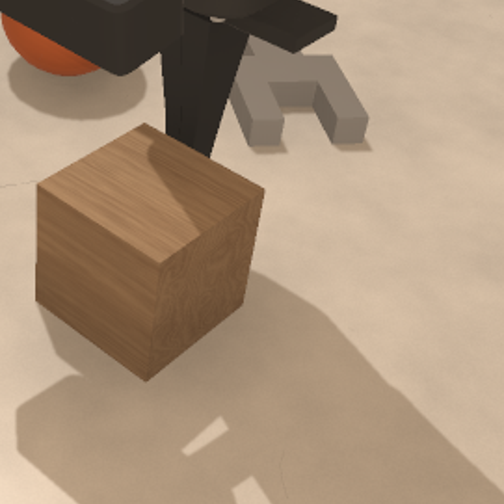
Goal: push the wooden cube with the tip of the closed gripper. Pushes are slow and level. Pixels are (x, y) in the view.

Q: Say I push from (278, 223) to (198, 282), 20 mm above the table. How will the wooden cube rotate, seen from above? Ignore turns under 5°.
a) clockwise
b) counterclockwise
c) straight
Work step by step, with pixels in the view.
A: In the view, it goes mostly left.
The center of mass is at (145, 247). Projected to the push's height, it's at (143, 262).
The push's line passes below the center of mass.
Pushing left, below the center of mass, turns it clockwise.
Answer: a
